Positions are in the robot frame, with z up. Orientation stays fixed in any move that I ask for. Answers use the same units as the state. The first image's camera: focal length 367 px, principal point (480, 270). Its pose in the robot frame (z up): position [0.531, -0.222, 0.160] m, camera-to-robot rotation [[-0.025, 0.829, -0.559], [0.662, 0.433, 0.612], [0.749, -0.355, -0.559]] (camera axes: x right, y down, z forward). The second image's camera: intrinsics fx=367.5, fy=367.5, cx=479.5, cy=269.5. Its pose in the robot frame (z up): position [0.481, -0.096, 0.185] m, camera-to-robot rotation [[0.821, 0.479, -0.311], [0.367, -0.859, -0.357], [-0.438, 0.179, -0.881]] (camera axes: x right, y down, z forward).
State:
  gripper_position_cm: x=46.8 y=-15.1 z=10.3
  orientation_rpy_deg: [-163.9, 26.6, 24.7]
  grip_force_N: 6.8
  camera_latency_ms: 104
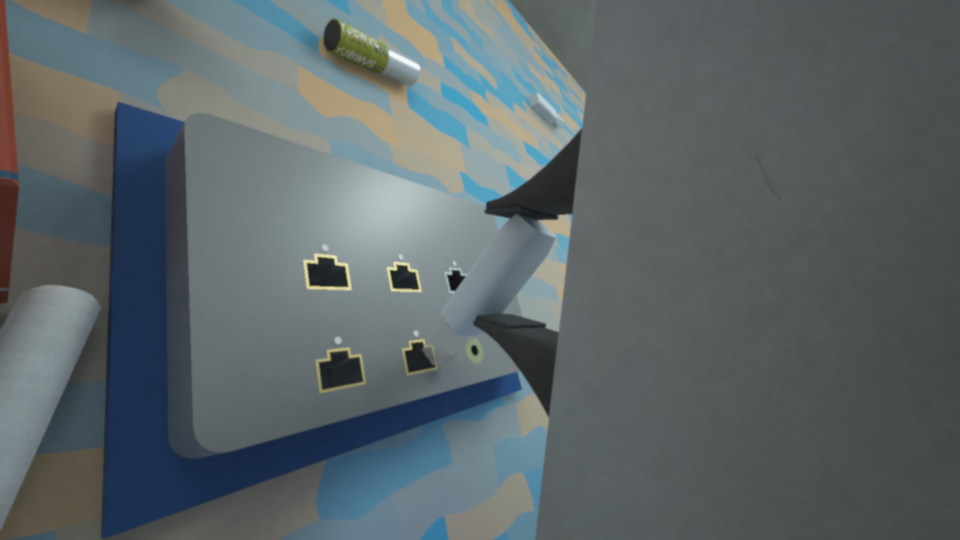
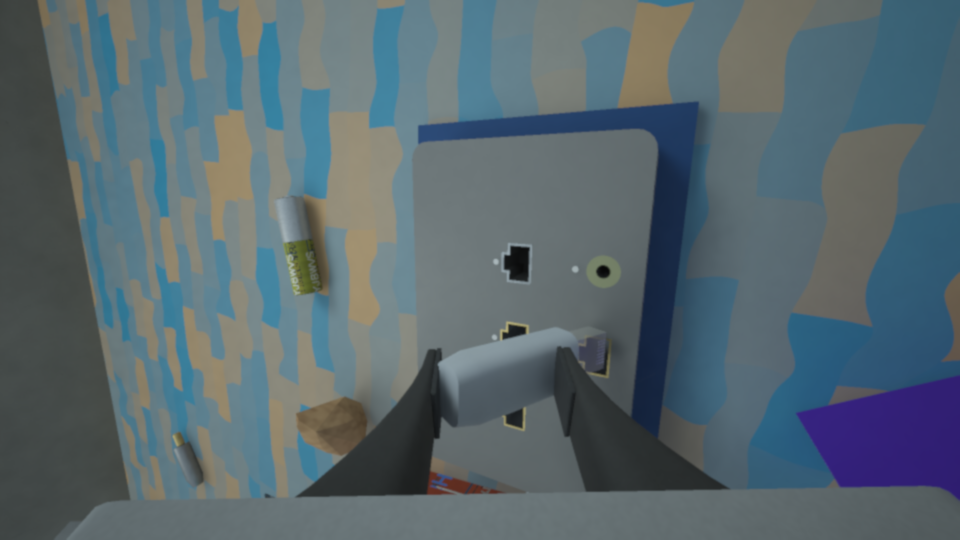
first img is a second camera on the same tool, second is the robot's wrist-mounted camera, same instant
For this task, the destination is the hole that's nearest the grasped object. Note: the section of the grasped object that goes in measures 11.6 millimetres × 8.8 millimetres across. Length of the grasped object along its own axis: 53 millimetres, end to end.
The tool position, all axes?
x=46.8 y=-15.1 z=10.3
